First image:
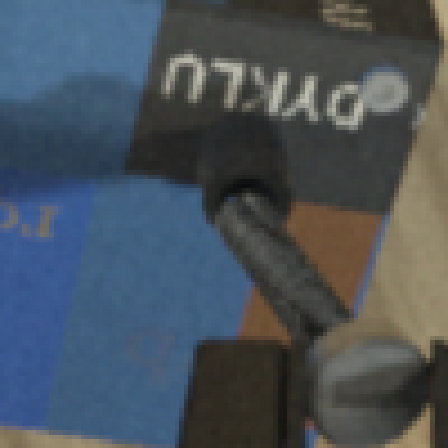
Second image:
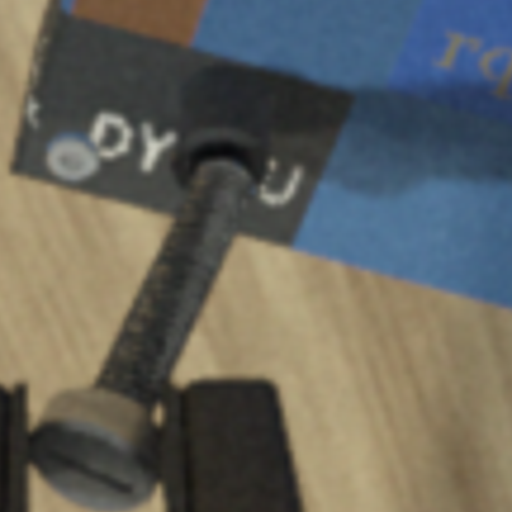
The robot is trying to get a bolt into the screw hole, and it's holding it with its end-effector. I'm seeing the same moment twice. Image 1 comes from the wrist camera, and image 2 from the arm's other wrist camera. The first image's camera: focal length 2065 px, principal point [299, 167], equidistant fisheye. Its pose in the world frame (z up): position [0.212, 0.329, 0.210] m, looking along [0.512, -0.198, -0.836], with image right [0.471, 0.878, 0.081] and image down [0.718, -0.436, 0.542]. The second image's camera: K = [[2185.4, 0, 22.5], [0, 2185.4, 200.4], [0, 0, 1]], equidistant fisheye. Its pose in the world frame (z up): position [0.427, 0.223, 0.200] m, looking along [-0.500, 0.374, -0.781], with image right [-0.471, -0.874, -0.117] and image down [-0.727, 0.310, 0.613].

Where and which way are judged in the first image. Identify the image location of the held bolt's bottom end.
[243, 218]
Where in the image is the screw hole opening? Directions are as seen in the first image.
[247, 203]
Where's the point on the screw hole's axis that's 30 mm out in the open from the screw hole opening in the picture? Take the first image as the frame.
[268, 391]
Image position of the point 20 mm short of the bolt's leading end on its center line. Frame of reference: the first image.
[311, 312]
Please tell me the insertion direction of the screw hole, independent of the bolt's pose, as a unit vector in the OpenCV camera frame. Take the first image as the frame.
[-0.08, -0.54, 0.84]
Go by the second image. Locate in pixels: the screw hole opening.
[220, 166]
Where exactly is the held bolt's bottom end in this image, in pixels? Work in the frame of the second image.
[225, 183]
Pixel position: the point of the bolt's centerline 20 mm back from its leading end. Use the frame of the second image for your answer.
[154, 335]
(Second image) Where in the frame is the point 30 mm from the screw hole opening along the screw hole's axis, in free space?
[203, 385]
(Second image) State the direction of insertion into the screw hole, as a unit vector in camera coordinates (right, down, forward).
[0.12, -0.61, 0.78]
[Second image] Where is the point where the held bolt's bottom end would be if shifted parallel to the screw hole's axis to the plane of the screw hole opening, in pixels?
[227, 166]
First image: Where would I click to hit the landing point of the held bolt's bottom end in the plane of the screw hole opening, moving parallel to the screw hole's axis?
[241, 204]
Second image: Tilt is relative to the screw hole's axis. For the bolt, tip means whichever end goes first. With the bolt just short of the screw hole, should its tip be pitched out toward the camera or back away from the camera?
Back away from the camera
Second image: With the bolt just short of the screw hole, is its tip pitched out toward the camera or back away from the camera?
Out toward the camera
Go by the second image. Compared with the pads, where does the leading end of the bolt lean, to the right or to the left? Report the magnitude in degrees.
21 degrees right
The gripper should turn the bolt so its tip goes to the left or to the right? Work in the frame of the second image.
So the tip goes to the left.
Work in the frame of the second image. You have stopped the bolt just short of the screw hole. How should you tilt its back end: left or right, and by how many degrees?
Right, 15°
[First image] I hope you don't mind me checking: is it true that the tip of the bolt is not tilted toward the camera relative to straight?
Yes
